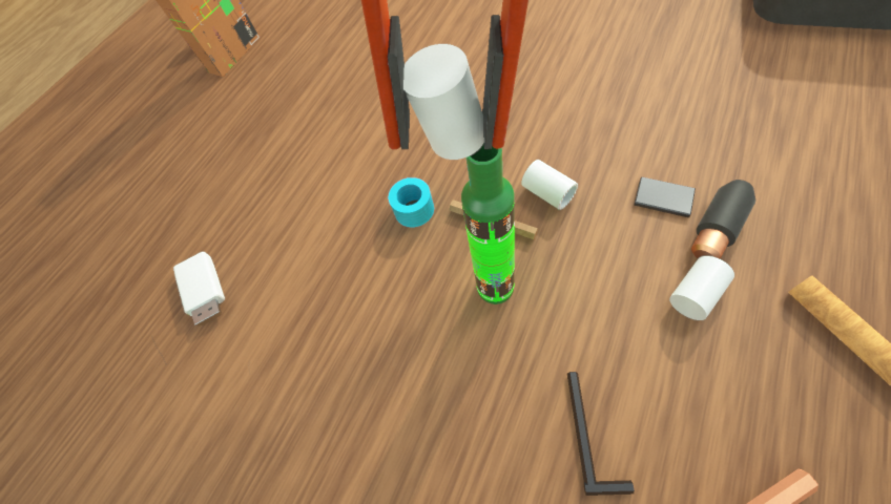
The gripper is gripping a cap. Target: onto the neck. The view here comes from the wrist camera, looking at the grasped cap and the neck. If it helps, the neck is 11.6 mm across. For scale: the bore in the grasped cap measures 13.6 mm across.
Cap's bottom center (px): [458, 135]
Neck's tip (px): [483, 149]
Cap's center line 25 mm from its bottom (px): [434, 72]
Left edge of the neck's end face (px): [465, 152]
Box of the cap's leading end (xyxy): [430, 112, 487, 160]
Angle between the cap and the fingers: 15.0 degrees
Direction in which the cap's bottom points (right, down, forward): [0.26, 0.41, 0.87]
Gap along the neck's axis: 10.0 mm
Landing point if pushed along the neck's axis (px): [461, 157]

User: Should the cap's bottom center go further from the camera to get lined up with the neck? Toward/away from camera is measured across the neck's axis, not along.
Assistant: Yes

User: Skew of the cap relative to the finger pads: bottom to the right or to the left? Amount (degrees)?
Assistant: Right, 14.9 degrees
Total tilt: 8.7 degrees
